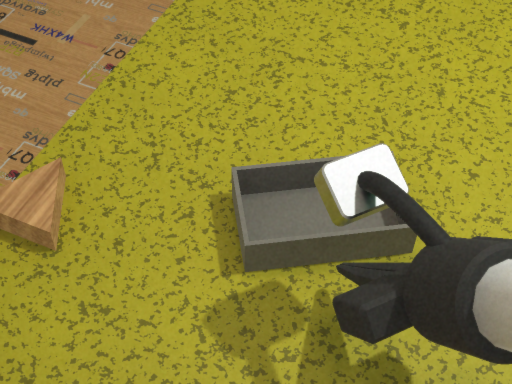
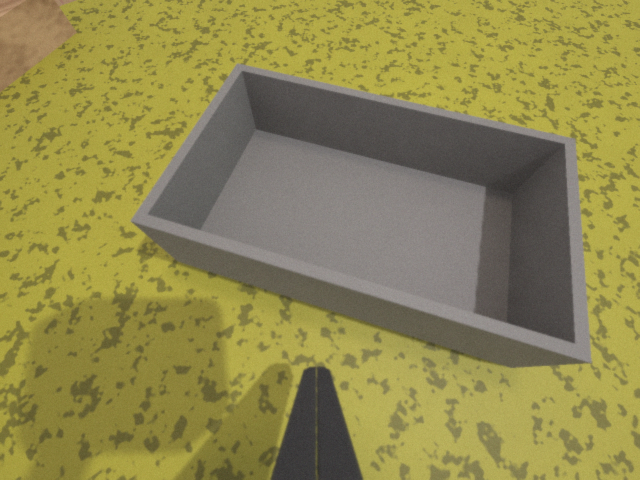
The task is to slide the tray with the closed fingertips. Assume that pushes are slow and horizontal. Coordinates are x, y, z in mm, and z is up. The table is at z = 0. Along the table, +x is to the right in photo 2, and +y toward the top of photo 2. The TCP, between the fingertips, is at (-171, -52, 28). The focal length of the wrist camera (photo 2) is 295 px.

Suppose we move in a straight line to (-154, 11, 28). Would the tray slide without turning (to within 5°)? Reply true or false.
true
